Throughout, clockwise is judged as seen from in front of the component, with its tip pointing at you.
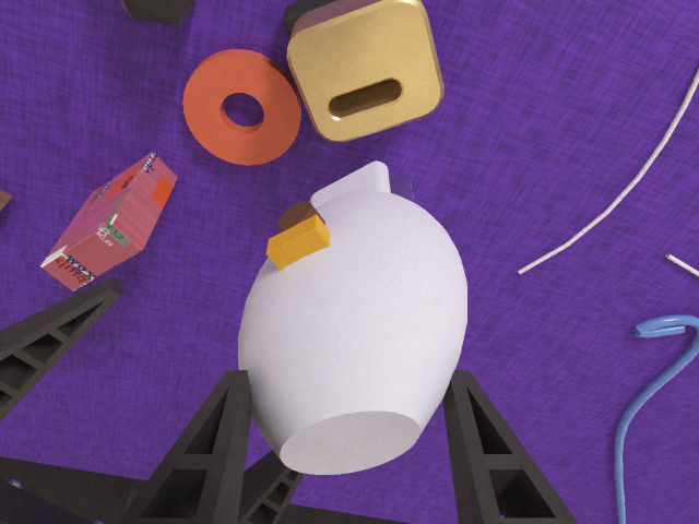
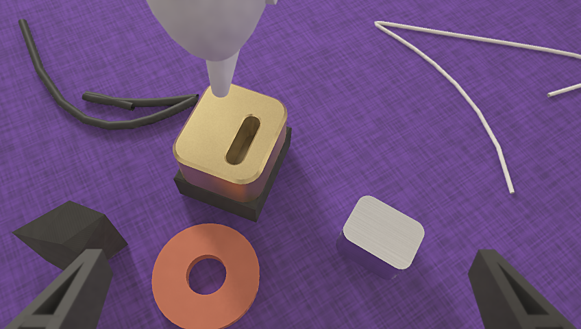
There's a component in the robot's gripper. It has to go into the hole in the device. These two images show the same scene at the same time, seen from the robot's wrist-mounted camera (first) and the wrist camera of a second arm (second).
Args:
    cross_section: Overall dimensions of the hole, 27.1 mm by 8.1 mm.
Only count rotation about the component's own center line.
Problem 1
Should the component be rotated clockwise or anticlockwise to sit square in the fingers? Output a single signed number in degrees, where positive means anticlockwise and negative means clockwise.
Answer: 31.4
